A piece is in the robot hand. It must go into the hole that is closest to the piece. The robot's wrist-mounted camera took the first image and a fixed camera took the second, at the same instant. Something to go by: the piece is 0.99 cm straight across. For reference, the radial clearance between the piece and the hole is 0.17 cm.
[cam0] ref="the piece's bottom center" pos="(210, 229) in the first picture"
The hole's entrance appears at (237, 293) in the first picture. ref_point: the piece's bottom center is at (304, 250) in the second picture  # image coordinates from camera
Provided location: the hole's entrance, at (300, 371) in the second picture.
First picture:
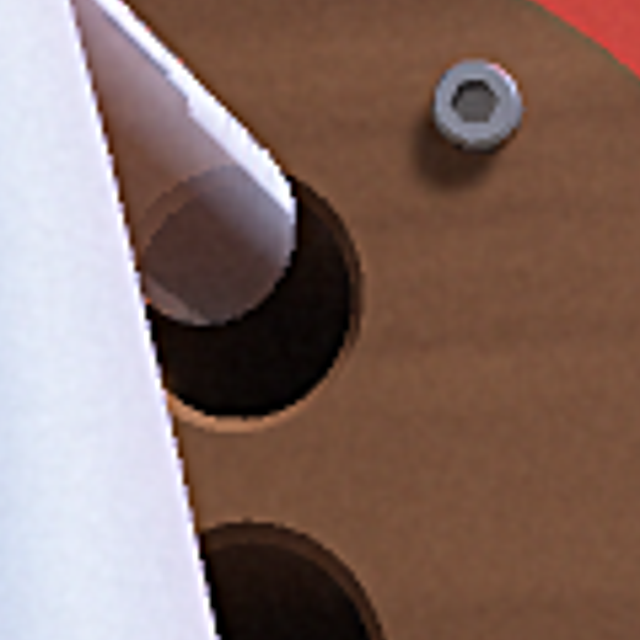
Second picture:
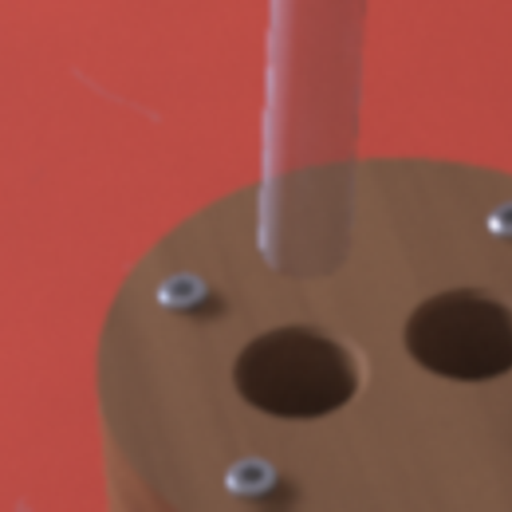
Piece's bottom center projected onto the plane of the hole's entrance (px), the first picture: (275, 323)
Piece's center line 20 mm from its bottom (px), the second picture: (312, 117)
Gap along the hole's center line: 1.57 cm

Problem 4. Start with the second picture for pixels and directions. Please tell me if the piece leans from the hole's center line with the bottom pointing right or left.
Left

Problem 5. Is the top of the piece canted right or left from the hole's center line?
Right
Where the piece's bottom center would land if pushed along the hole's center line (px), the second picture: (311, 354)

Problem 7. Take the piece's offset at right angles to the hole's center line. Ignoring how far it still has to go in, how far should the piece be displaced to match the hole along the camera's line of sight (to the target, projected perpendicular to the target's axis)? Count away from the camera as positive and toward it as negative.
-2.5 mm

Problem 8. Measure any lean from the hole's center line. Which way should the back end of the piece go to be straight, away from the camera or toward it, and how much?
Away from the camera, 3 degrees.

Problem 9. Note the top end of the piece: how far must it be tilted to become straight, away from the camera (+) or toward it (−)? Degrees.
3°
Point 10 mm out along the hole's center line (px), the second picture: (296, 305)
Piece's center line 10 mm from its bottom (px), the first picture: (150, 176)
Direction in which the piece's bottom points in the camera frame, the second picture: [-0.03, 0.79, 0.61]

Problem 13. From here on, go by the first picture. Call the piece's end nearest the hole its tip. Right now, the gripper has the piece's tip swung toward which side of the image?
Right

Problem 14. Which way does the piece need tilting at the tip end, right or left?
Left
